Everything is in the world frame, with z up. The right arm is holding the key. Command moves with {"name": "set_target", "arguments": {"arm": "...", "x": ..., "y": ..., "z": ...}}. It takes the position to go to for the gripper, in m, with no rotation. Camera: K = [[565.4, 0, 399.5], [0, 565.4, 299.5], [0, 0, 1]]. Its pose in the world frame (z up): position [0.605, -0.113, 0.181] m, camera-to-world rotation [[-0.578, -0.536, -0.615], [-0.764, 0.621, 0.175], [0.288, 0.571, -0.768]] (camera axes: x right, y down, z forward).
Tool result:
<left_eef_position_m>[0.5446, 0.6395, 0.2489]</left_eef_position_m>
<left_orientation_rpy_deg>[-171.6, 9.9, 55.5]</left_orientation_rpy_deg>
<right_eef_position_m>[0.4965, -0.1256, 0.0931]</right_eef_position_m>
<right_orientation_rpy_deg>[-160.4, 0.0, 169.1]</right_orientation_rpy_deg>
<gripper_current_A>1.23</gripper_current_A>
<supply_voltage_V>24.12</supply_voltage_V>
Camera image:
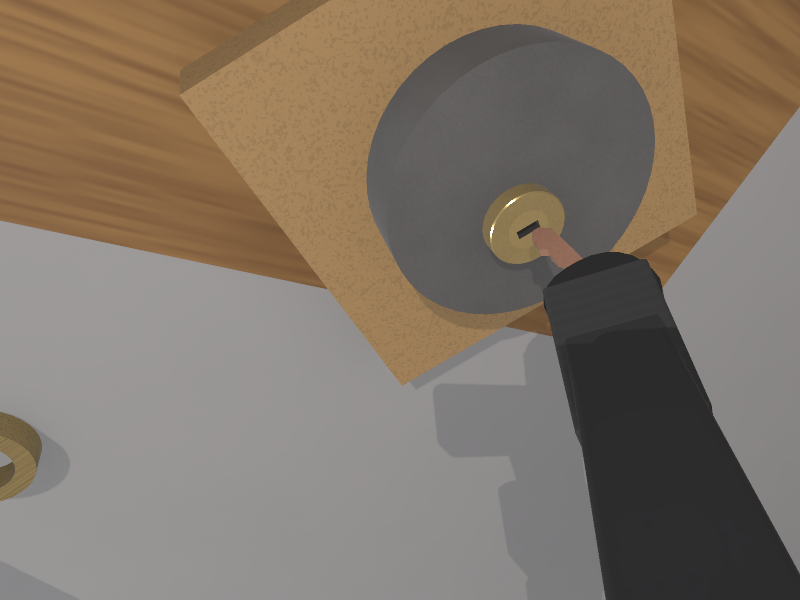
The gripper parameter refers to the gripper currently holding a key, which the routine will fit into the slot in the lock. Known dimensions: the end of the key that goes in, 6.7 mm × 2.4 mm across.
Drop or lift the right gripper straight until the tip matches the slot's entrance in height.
{"name": "set_target", "arguments": {"arm": "right", "x": 0.4965, "y": -0.1256, "z": 0.0854}}
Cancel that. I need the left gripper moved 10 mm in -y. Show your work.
Now at [0.5446, 0.6395, 0.2489]
Move by [0.0000, -0.0100, 0.0000]
x: 0.5446 + 0.0000 = 0.5446
y: 0.6395 - 0.0100 = 0.6295
z: 0.2489 + 0.0000 = 0.2489
Answer: {"name": "set_target", "arguments": {"arm": "left", "x": 0.5446, "y": 0.6295, "z": 0.2489}}
